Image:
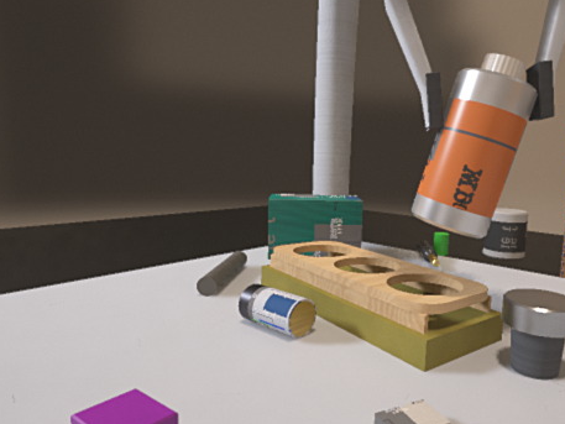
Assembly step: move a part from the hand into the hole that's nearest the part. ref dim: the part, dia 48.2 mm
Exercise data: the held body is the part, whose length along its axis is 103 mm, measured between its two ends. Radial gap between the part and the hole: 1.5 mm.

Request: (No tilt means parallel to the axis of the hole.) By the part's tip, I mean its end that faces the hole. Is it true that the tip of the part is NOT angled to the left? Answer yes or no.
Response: no
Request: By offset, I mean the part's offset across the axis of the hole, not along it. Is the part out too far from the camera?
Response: No
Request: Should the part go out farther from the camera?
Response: Yes
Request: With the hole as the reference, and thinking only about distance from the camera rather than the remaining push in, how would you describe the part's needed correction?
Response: Further from the camera
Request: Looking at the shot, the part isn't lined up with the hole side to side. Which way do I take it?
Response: Left
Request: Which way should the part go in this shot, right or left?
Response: It should go left.
